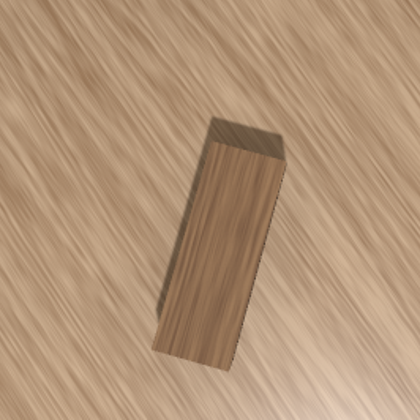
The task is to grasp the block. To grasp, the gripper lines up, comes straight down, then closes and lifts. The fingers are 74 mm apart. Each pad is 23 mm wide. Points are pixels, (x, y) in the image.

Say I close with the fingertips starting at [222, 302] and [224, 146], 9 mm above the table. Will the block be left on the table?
Yes.
